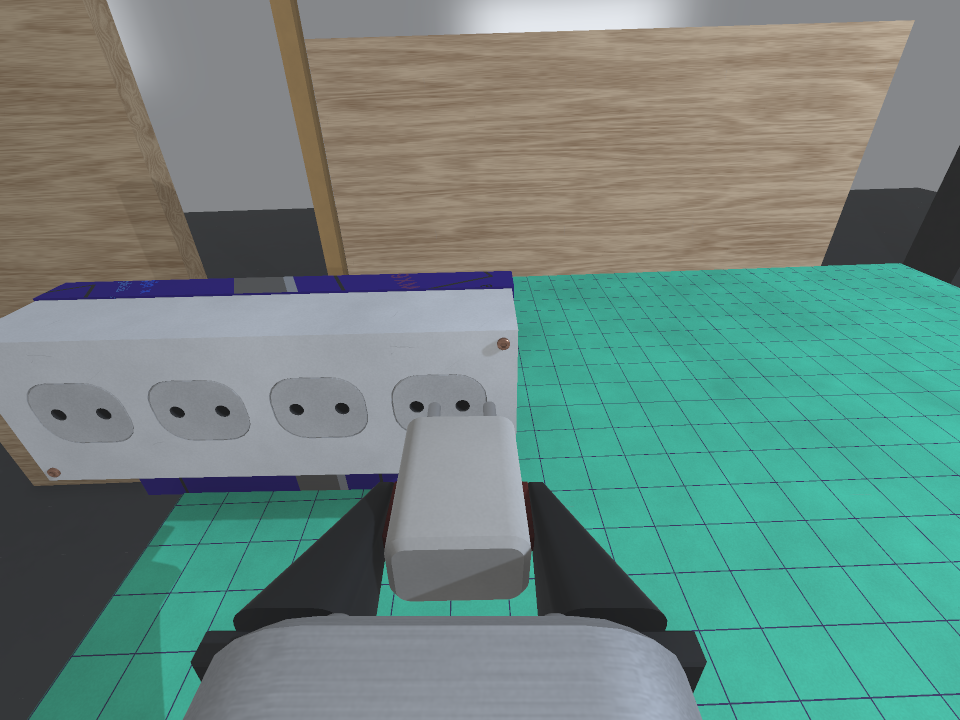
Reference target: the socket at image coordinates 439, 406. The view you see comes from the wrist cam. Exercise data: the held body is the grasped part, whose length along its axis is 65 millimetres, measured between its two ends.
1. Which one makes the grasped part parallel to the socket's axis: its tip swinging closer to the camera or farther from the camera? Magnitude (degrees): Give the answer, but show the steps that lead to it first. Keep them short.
If it were straight, the grasped part would be seen about 37° from end-on
It's seen about 36° from end-on
Its tail end leans 37 - 36 = 1° closer to the camera, so its tip points farther from the camera
Answer: Closer, 1°
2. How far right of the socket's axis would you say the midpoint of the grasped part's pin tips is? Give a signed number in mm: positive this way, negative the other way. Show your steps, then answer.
Tip at x=462, y=405, socket at x=439, y=406
Gap along the axis ≈ 22.8 mm
Pushed straight in, it lands at x=463, y=370
Its miss has a component of 20.9 px right
Scale that way ≈ 2.49 px/mm
Offset = 20.9 / 2.49 = 8.4 mm
Answer: 8.4
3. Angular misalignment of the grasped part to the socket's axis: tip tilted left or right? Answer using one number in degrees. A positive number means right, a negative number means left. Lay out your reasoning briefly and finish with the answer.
Tip at x=462, y=405
50 mm back along its center line: x=459, y=521
If it were straight, that would be at x=455, y=525
The difference has a component of 3.5 px right
At about 3.93 px/mm, that's 3.5 / 3.93 = 0.9 mm
Its tail end leans asin(0.9 / 50) = 1° that way, so its tip points left
Answer: -1
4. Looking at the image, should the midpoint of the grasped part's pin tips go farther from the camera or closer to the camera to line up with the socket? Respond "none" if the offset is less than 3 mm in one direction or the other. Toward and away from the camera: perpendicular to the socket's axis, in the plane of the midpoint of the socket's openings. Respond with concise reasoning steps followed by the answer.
Tip at x=462, y=405, socket at x=439, y=406
Gap along the axis ≈ 22.8 mm
Pushed straight in, it lands at x=463, y=370
Its miss has a component of 37.9 px closer to the camera
Scale that way ≈ 2.03 px/mm
Offset = 37.9 / 2.03 = 18.7 mm
Answer: Farther
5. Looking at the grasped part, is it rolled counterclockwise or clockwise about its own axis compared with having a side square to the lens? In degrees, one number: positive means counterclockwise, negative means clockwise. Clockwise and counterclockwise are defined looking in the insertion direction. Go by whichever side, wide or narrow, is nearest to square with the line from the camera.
2
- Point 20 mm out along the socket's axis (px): x=435, y=438
